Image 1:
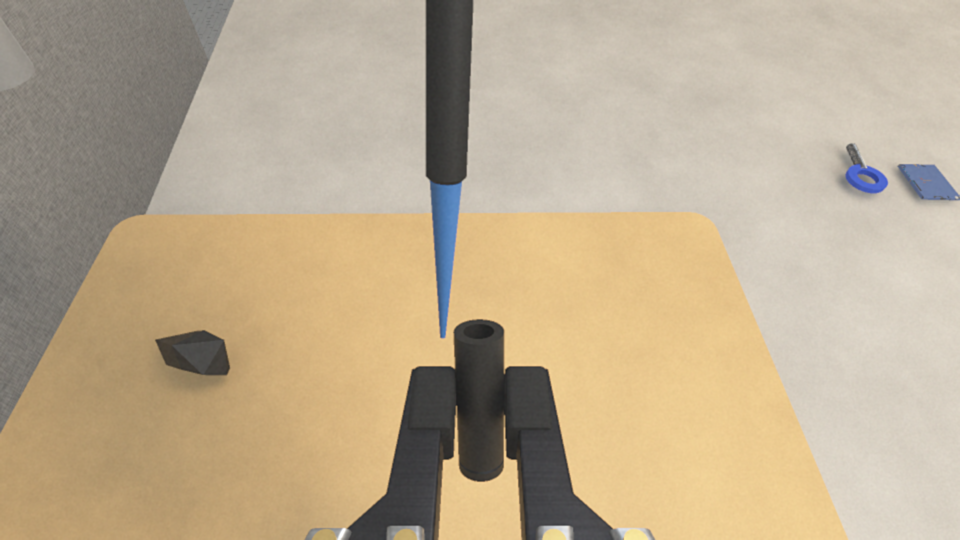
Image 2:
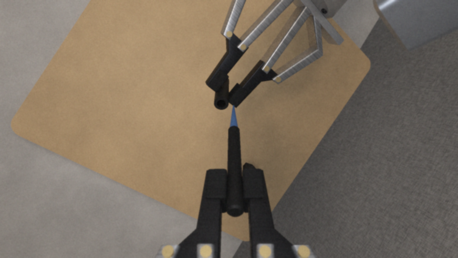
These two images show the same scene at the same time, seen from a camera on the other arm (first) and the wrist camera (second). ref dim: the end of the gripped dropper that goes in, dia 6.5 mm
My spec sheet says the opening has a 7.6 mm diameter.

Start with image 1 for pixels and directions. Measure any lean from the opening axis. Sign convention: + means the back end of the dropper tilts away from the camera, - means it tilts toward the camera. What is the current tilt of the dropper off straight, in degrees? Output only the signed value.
-5
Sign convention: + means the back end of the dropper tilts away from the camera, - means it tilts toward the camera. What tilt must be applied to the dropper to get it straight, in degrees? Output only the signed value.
+5
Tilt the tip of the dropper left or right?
Right
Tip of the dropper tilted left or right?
Left
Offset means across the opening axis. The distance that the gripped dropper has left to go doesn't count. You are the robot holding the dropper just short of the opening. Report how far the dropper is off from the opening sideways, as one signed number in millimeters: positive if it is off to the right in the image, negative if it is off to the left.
-8.7 mm
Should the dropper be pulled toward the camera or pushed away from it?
pushed
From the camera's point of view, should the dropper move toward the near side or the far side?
Toward the far side.
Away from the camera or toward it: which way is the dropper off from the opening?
toward
